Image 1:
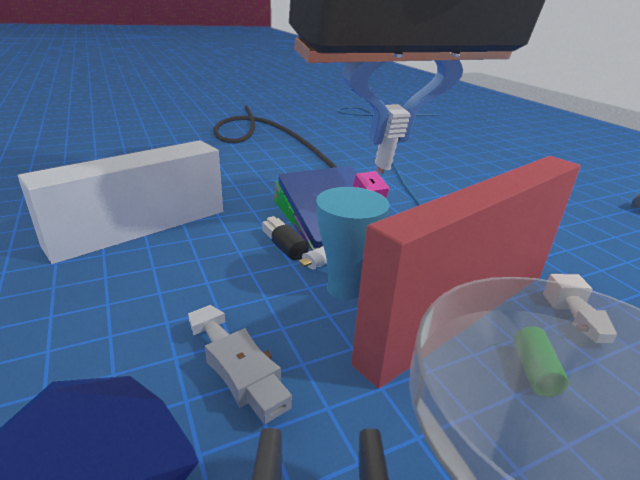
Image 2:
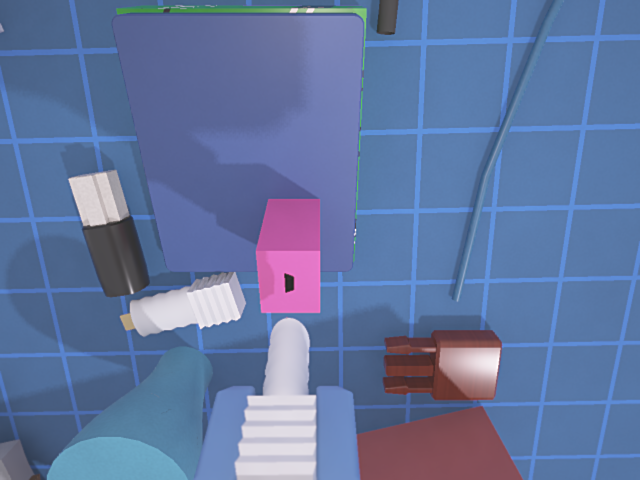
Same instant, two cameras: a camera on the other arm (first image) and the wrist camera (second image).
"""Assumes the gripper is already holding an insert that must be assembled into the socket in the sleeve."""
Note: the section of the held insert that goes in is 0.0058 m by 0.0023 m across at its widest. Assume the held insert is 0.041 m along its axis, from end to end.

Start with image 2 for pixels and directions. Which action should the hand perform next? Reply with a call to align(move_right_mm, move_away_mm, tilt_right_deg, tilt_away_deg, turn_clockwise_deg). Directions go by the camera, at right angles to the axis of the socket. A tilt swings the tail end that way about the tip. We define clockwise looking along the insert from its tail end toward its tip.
align(-1.4, -4.9, 0, 4, 0)

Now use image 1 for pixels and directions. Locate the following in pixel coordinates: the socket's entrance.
(372, 181)

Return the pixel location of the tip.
(381, 172)

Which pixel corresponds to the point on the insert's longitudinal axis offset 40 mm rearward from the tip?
(395, 110)

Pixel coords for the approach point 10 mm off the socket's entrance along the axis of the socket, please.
(375, 168)

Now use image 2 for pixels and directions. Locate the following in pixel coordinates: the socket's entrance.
(289, 283)

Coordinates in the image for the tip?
(291, 327)

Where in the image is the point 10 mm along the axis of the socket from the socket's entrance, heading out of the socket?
(286, 309)

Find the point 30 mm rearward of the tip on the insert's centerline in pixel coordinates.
(281, 439)

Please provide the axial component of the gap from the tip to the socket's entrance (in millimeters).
10 mm

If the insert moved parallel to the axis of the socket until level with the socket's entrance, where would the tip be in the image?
(293, 299)

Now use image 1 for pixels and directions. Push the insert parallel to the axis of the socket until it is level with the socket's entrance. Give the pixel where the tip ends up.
(377, 185)

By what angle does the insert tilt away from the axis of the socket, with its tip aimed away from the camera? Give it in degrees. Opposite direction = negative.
-4

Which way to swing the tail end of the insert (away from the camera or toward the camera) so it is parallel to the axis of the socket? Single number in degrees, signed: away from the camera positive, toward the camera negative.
-4
